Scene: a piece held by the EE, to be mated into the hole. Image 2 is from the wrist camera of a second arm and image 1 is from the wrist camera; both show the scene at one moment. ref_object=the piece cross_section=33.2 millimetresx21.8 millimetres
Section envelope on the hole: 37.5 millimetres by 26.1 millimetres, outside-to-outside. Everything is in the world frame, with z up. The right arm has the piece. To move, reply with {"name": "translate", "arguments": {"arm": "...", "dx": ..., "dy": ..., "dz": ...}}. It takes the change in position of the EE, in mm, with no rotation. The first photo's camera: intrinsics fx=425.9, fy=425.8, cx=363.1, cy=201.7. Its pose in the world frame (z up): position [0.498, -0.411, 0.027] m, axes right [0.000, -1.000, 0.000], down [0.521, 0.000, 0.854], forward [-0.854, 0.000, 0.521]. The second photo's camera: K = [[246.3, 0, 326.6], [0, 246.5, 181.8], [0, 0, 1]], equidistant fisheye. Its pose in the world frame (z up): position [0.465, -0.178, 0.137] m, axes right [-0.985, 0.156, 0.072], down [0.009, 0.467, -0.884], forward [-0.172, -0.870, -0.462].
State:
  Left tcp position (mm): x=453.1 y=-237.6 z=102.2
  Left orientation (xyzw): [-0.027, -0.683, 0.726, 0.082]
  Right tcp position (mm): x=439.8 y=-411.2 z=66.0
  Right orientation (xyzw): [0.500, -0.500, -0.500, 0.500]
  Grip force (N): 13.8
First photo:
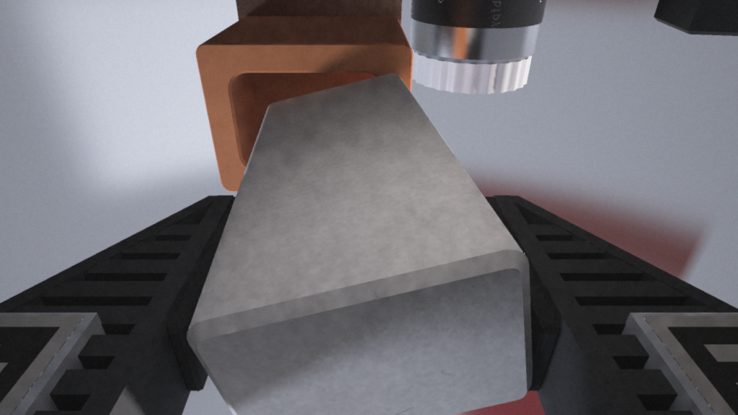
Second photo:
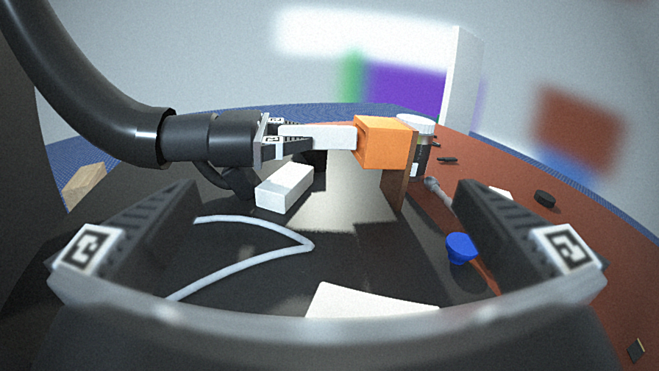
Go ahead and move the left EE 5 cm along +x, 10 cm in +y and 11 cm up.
{"name": "translate", "arguments": {"arm": "left", "dx": 50.0, "dy": 100.0, "dz": 110.0}}
